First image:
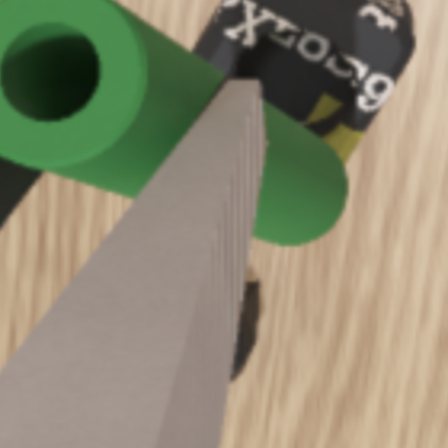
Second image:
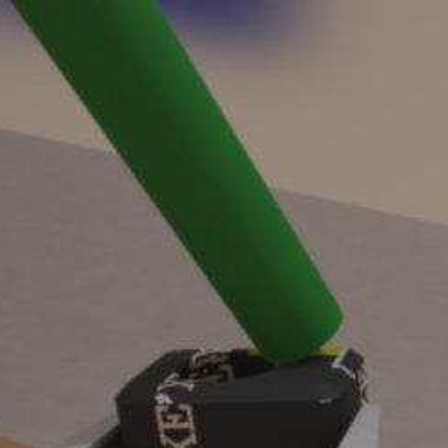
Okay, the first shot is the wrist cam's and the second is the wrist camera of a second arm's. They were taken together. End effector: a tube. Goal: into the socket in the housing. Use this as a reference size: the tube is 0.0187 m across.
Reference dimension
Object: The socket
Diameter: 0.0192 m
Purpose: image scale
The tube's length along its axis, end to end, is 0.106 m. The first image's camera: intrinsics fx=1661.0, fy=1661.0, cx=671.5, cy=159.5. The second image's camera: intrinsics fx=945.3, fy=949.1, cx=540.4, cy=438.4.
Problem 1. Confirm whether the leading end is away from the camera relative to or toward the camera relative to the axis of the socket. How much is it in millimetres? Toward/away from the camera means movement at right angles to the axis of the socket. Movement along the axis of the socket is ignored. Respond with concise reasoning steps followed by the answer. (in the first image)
The first image: leading end at [290, 188], socket at [293, 89]
The second image: leading end at [301, 331], socket at [228, 365]
Let g be the gap along the axis, d the offset away from the first image's camera, and s the offset to the right in the first image
s ≈ 1.6 mm
In the first image it looks 15.9 mm out along the axis: 0.3 g + 0.95 d - 0.01 s = 15.9
In the second image it looks 5.1 mm out along the axis: 0.96 g + 0.02 d + 0.28 s = 5.1
Solving: g = 4.5 mm, d = 15.3 mm
Answer: away, 15.3 mm
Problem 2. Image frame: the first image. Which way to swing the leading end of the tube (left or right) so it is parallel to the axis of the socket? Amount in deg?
left, 13 degrees
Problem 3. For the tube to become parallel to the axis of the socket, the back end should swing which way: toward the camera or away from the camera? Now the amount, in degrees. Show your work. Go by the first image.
Leading end at [290, 188]
50 mm back along its center line: [205, 147]
If it were straight, that would be at [274, 322]
The difference has a component of 148.1 px toward the camera
At about 7.02 px/mm, that's 148.1 / 7.02 = 21.1 mm
Its back end leans asin(21.1 / 50) = 25° that way, so its leading end points away from the camera
Answer: away, 25 degrees
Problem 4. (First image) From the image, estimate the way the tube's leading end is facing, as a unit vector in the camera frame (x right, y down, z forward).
[-0.01, 0.12, 0.99]
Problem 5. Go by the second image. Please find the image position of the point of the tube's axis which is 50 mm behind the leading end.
[157, 111]
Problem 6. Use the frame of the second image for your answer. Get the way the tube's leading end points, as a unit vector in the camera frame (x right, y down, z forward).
[0.32, 0.67, 0.67]
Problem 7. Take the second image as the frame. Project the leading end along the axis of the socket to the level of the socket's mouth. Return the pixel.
[303, 353]
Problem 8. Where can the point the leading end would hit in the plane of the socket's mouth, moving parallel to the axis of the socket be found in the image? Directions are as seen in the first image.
[292, 178]
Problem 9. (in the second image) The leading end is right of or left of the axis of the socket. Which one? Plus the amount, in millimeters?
right, 15.0 mm
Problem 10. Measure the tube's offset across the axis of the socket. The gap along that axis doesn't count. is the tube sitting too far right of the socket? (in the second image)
yes
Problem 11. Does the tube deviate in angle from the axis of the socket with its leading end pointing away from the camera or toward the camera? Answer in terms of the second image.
away
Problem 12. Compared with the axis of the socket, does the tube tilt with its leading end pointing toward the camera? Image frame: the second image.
no
